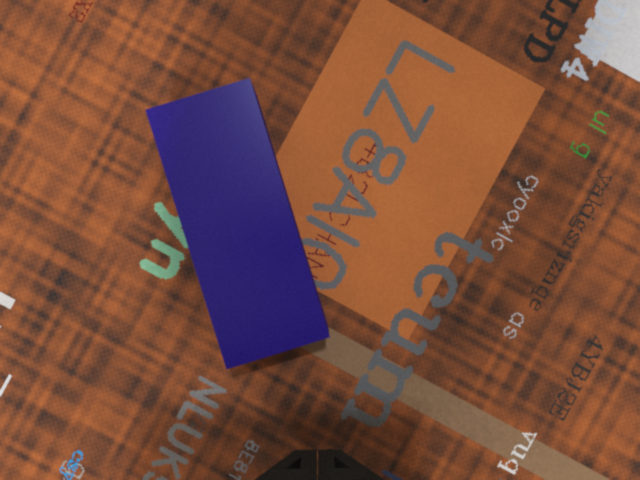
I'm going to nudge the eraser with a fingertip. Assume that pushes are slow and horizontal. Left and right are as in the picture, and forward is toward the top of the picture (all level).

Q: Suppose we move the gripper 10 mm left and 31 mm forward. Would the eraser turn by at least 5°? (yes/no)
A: no

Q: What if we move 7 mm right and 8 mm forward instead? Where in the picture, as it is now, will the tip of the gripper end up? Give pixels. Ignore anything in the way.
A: [348, 432]
